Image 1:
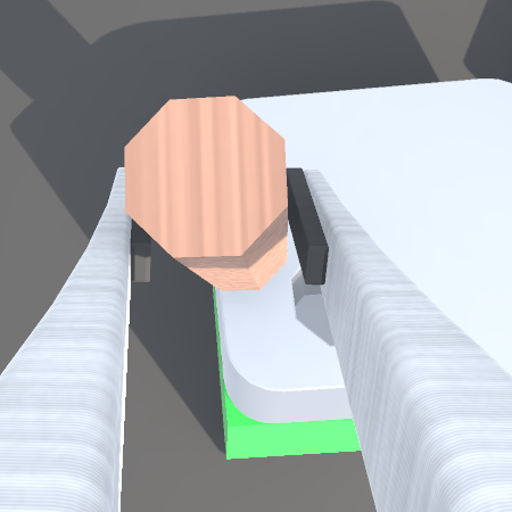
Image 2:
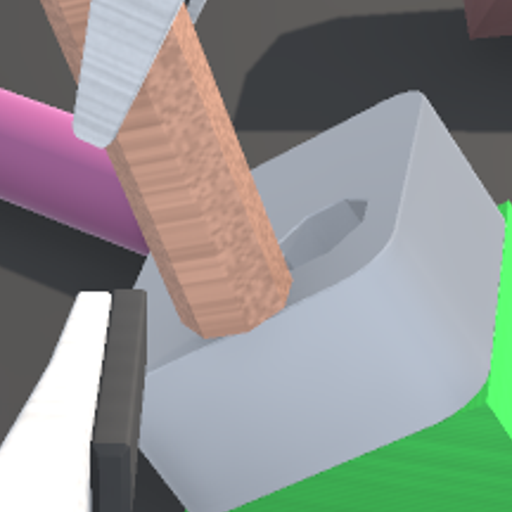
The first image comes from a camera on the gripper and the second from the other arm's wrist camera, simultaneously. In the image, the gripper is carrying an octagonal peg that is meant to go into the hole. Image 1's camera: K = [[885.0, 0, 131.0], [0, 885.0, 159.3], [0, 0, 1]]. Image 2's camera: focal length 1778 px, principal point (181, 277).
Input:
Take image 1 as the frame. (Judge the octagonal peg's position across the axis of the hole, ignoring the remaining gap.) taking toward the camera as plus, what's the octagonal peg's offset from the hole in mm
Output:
-3.8 mm
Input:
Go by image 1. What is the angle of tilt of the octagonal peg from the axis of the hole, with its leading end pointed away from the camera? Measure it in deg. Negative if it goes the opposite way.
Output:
17
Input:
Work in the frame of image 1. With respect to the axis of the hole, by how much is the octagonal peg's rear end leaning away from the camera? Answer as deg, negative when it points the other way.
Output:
-17
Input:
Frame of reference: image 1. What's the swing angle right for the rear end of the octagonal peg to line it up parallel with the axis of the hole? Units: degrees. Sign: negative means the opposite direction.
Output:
1
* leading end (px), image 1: (238, 242)
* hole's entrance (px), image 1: (343, 294)
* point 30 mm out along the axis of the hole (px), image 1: (373, 218)
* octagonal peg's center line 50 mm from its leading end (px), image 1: (213, 194)
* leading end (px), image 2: (237, 301)
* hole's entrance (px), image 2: (318, 232)
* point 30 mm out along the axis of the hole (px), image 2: (200, 63)
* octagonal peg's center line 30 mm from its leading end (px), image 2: (160, 117)
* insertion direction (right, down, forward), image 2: [0.56, 0.76, 0.33]
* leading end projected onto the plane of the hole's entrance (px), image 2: (246, 315)
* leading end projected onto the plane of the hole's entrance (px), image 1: (238, 248)
